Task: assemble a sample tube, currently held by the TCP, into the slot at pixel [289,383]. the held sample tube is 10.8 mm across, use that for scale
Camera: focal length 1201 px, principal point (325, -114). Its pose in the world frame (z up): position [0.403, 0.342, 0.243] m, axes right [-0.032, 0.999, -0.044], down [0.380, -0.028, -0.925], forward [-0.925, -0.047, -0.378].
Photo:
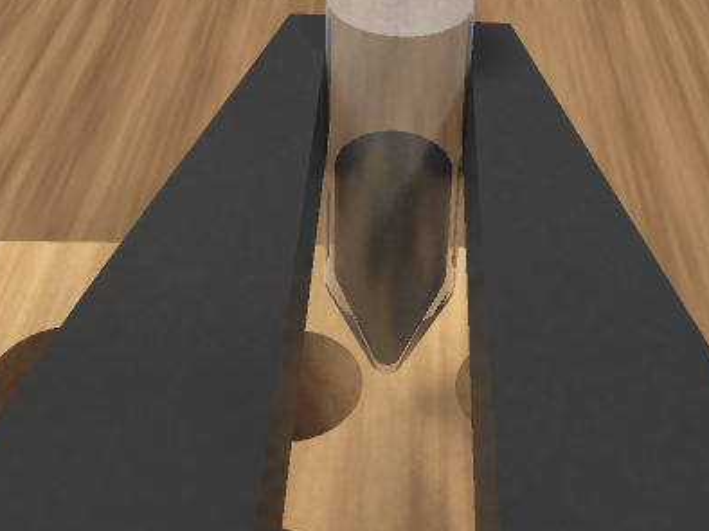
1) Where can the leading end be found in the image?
(386, 361)
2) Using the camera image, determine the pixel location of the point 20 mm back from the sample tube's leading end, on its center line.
(393, 175)
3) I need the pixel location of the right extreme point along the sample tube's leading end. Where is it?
(402, 360)
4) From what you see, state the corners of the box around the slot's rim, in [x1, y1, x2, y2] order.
[216, 330, 362, 442]
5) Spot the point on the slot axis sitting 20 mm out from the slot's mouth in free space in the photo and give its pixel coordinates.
(276, 198)
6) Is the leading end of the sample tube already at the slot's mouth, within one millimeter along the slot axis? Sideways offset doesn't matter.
no
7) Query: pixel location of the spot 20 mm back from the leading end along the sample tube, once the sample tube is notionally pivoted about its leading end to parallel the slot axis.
(380, 165)
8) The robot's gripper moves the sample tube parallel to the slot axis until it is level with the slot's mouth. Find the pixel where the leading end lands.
(387, 406)
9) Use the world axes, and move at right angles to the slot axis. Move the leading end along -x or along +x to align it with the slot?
-x
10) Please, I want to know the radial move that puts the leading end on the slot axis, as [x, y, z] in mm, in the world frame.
[-2.7, -8.8, 0.0]
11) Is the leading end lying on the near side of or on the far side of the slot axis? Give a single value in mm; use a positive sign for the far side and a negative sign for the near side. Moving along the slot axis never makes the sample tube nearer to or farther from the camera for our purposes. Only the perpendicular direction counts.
-3.3
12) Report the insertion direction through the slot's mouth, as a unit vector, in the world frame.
[0.00, 0.00, -1.00]
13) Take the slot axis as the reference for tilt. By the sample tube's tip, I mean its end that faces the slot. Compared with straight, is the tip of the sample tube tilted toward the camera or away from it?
The tip is tilted 4° away from the camera.
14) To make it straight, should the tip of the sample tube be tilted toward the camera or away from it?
The tip should be tilted 4° toward the camera.
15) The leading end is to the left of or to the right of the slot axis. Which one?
right
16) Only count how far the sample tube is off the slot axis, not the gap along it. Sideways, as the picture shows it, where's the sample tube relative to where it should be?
Too far right
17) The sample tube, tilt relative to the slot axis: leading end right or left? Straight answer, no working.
left
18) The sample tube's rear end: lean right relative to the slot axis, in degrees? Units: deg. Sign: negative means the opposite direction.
3
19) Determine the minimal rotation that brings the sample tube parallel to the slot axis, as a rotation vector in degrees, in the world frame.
[3, -4, 0]
